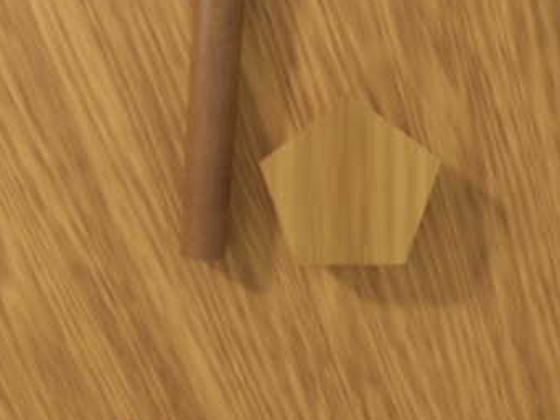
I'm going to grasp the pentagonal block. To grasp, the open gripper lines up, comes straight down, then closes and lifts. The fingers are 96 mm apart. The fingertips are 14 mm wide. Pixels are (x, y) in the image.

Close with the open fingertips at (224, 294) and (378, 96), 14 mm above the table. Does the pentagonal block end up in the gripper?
Yes
